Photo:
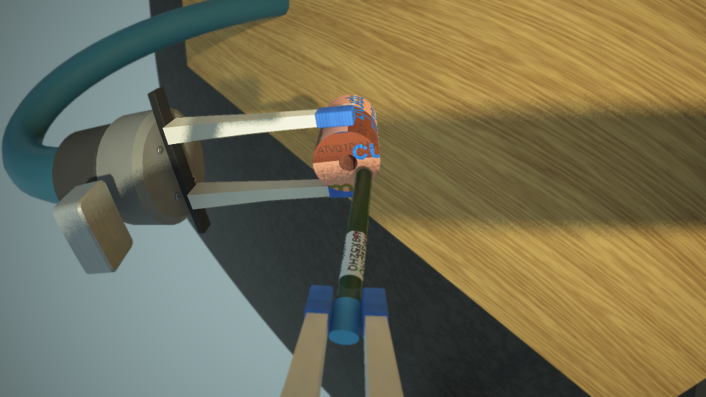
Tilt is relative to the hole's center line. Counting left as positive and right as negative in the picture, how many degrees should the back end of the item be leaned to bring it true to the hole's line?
-4.0°

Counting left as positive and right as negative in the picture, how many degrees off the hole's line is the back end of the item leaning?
4.0°

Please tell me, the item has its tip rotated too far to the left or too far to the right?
Too far to the right.

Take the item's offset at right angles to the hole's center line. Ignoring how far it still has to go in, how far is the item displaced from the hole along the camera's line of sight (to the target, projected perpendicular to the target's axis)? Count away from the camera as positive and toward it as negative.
+4 mm

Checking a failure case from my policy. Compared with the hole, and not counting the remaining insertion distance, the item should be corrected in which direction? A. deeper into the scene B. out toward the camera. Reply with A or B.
B

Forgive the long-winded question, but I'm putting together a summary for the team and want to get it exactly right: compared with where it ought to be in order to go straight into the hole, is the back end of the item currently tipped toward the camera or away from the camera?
Away

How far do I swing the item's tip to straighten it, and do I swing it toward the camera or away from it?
7.3°, away from the camera

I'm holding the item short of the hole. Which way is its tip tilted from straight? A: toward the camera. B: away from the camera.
A

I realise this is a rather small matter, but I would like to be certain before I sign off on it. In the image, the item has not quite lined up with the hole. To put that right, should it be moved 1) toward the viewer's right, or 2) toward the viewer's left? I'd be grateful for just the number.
2

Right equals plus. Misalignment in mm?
9 mm
